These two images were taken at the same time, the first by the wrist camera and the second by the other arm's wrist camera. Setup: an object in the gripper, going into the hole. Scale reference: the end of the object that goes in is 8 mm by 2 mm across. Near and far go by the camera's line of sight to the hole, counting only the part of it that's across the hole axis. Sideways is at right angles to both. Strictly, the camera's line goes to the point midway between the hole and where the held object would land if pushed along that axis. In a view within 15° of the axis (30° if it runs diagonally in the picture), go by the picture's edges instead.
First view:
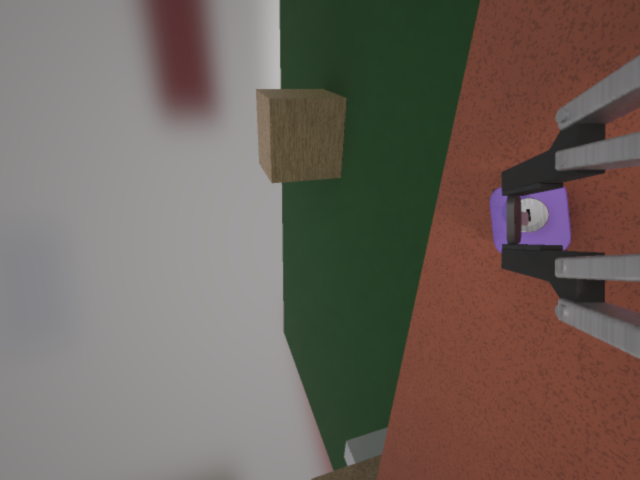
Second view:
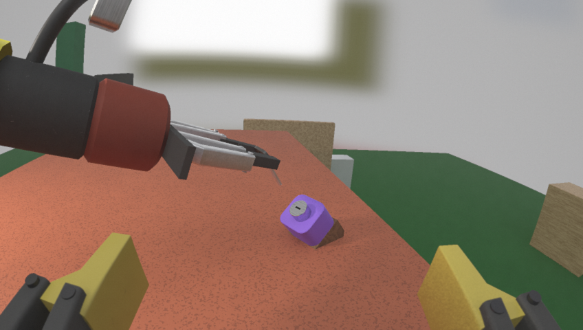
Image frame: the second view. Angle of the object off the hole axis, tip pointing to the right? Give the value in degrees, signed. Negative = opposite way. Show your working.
Tip at (280, 185)
50 mm back along its center line: (260, 151)
If it were straight, that would be at (256, 153)
The difference has a component of 5.2 px to the right
At about 1.03 px/mm, that's 5.2 / 1.03 = 5.0 mm
Its tail end leans asin(5.0 / 50) = 6° that way, so its tip points to the left
Final answer: -6
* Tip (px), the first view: (526, 219)
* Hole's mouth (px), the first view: (528, 215)
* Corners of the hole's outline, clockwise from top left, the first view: (525, 209), (529, 208), (531, 221), (527, 221)
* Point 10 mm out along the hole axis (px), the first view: (528, 215)
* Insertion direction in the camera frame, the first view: [0.52, -0.09, 0.85]
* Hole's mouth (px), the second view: (297, 207)
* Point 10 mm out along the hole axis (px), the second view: (294, 203)
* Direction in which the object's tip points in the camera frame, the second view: [0.35, 0.69, 0.63]
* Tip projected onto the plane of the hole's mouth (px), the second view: (297, 207)
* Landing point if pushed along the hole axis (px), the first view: (528, 216)
